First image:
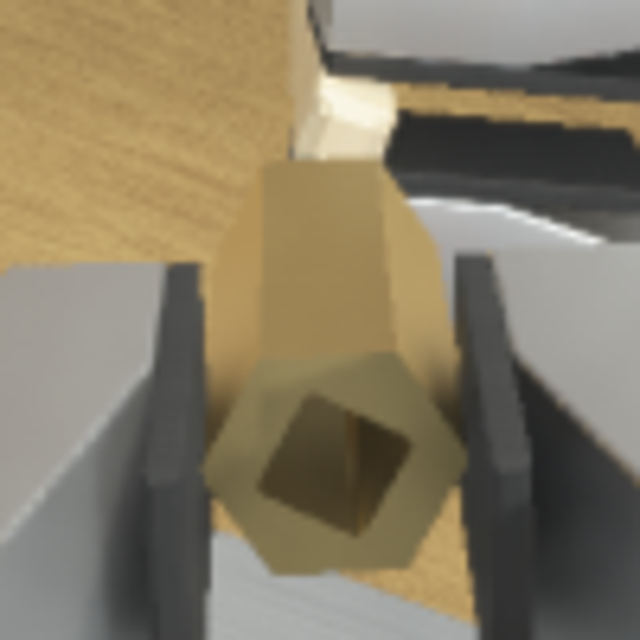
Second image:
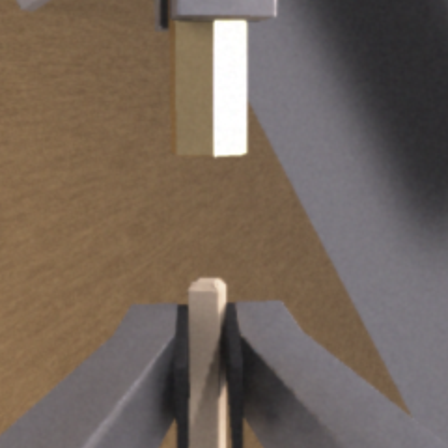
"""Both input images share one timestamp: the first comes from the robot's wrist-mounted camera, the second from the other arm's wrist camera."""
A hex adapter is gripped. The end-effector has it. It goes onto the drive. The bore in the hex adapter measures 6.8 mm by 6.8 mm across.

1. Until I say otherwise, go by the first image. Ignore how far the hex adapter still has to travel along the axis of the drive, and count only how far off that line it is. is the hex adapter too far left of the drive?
yes

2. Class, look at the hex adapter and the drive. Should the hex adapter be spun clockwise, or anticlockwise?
anticlockwise

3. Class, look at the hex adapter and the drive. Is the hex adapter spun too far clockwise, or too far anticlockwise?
clockwise
